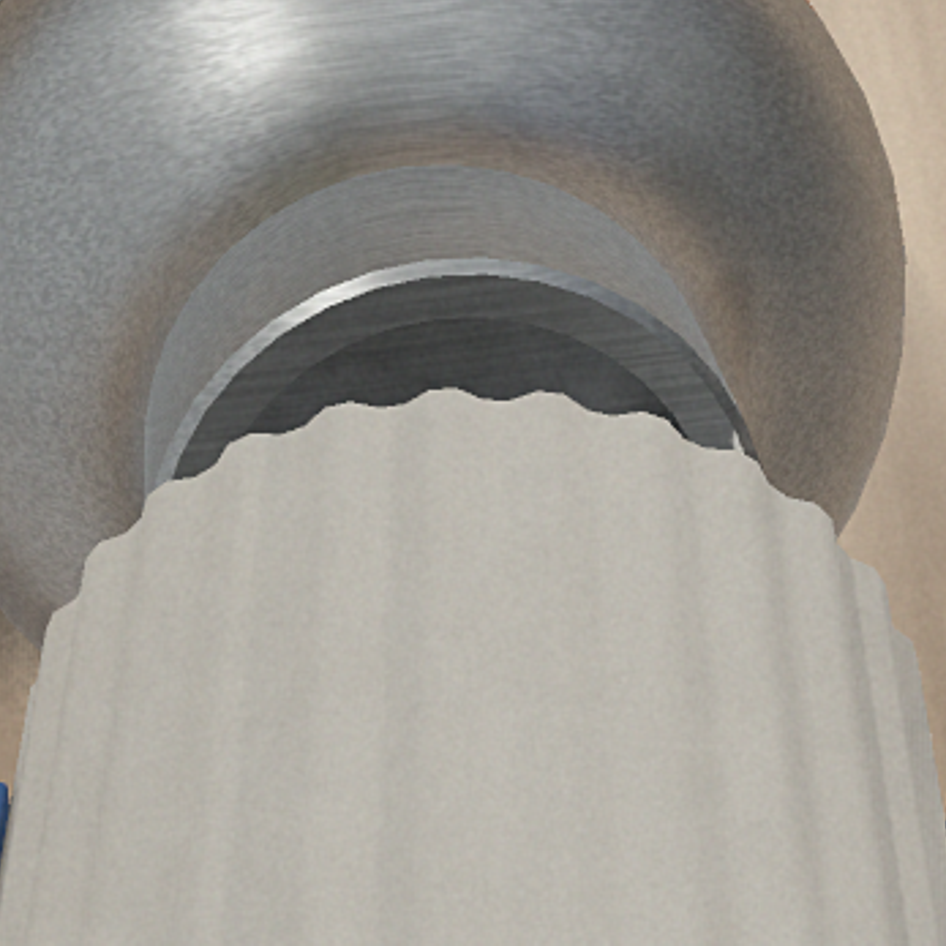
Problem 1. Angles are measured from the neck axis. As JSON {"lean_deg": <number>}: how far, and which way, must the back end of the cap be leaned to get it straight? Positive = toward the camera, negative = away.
{"lean_deg": 15}
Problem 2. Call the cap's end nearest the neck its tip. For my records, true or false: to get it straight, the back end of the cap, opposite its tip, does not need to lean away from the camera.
True
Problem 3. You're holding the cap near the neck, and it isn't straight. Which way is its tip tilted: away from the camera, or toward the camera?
toward
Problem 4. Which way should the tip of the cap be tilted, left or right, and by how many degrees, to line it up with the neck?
Left, 8 degrees
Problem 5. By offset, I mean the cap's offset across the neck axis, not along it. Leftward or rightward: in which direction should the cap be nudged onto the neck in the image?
Rightward
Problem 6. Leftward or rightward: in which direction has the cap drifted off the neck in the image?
Leftward
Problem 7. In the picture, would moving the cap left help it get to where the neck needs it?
No
